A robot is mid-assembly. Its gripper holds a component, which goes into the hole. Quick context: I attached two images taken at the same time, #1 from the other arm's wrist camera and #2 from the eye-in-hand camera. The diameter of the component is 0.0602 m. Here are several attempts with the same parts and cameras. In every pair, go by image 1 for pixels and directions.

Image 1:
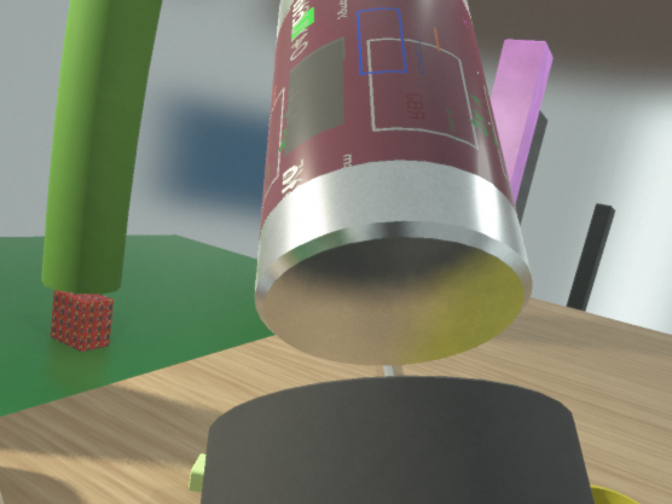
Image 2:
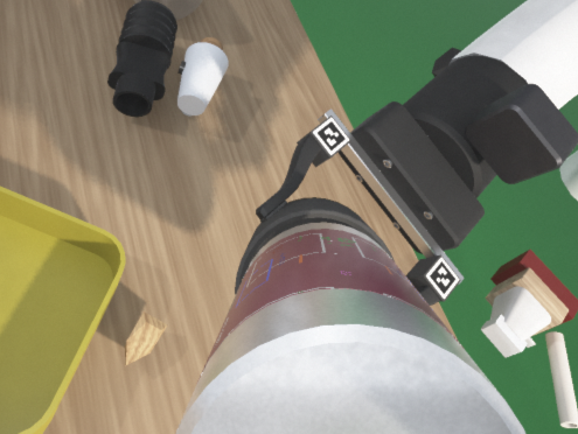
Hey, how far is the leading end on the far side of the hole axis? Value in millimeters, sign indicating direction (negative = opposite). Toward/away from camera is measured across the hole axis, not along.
-2
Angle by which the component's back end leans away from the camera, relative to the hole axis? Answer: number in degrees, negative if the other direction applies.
1
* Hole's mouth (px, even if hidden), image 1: (386, 440)
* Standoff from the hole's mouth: 27 mm

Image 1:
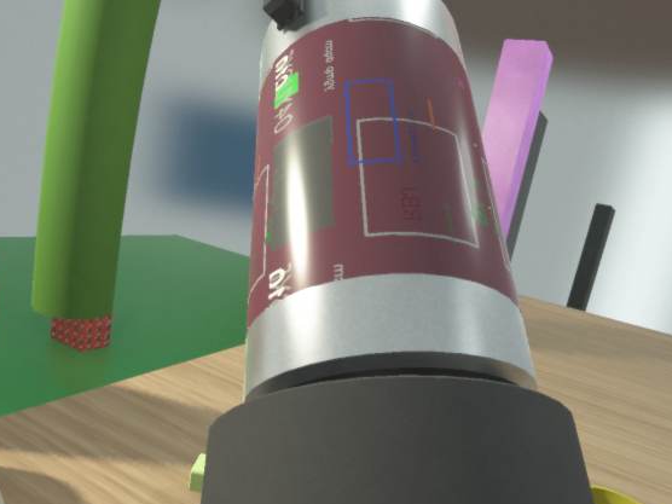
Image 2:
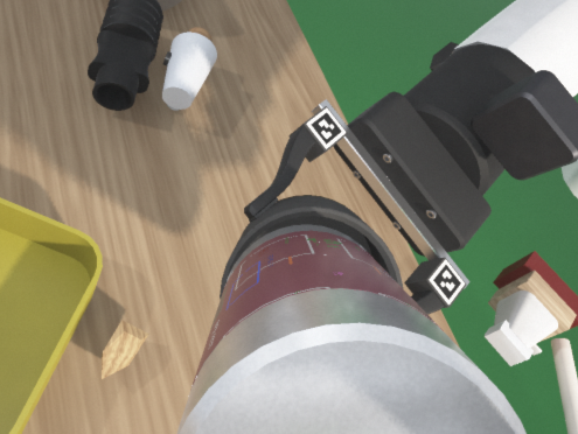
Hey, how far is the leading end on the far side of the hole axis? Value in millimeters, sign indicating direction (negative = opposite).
3
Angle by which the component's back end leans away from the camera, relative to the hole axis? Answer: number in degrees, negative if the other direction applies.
-2
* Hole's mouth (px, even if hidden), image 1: (386, 440)
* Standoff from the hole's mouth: 6 mm

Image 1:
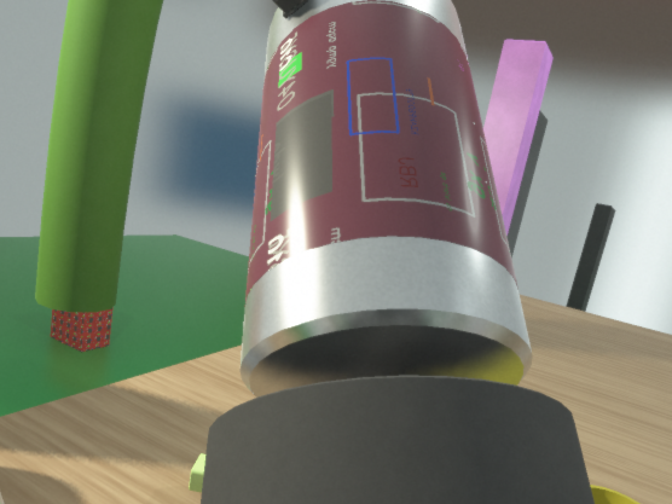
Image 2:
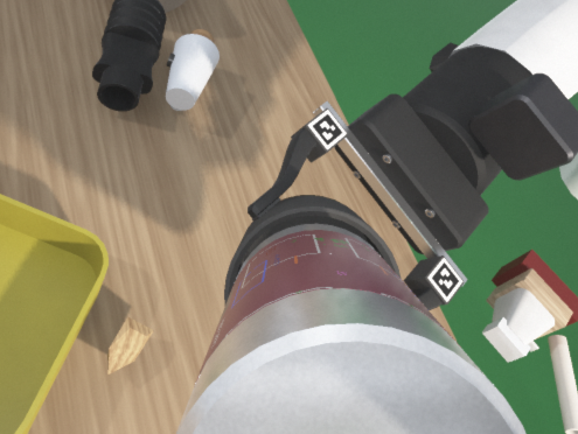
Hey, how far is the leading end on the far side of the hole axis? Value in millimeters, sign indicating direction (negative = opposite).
0
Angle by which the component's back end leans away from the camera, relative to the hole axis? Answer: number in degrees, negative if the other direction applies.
0
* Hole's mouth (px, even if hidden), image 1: (386, 440)
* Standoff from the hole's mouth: 11 mm

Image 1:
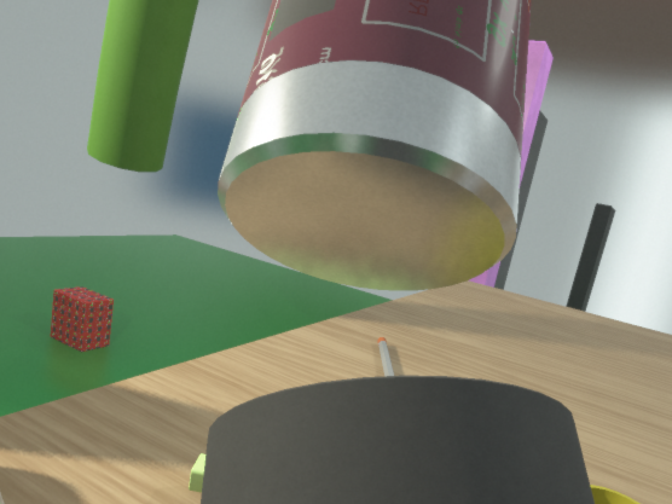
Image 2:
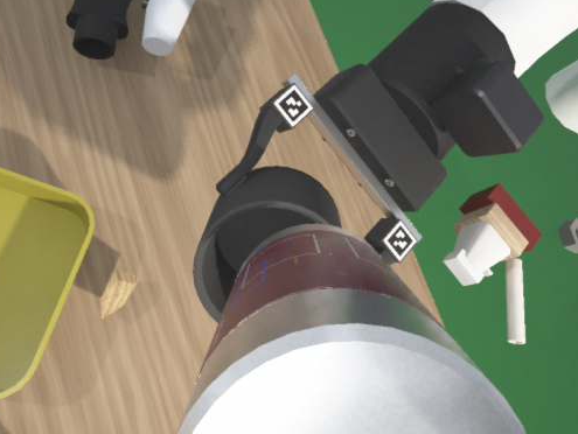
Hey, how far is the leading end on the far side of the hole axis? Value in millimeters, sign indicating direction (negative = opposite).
-18
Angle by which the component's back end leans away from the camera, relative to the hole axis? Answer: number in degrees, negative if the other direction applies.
-9
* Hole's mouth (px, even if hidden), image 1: (386, 440)
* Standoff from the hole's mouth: 37 mm

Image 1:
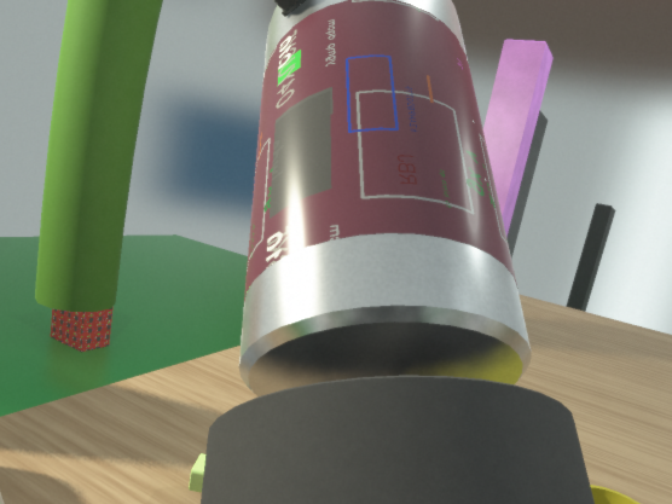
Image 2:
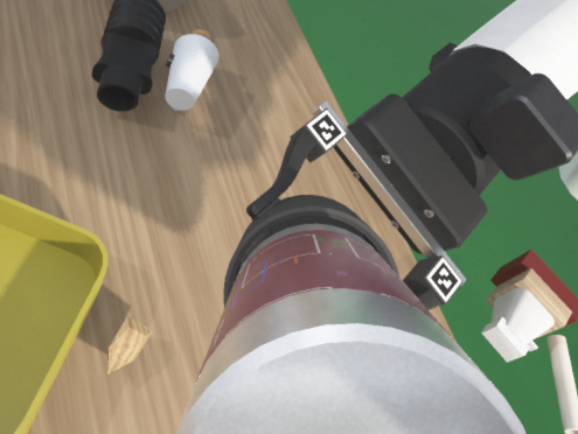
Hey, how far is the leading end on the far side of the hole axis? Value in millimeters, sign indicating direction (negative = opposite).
0
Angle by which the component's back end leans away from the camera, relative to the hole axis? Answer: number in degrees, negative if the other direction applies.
0
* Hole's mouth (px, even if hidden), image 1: (386, 440)
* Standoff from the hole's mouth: 12 mm

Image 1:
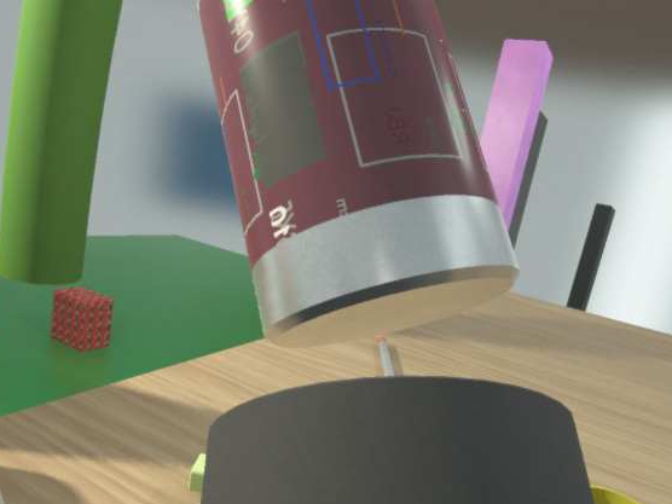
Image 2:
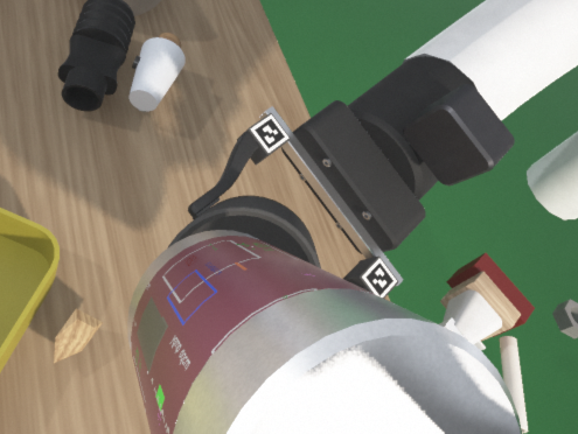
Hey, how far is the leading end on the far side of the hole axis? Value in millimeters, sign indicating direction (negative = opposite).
5
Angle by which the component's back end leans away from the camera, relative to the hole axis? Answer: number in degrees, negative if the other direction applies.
-19
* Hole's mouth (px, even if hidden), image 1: (386, 440)
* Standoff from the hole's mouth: 30 mm
